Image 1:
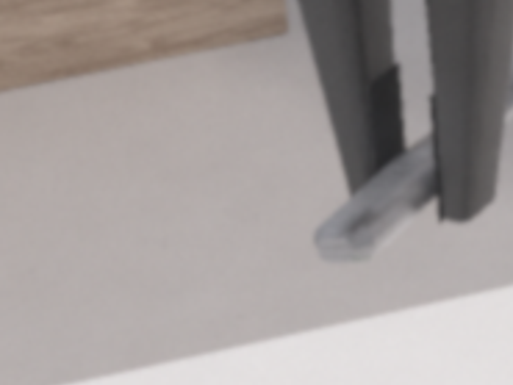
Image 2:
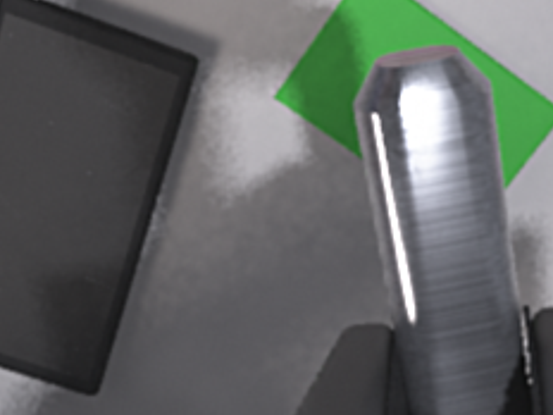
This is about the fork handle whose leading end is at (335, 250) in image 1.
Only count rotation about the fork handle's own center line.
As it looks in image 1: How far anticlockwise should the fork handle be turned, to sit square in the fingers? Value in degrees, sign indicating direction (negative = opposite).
-11
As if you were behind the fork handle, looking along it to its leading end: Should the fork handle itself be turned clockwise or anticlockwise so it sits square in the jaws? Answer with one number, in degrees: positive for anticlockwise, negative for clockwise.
11
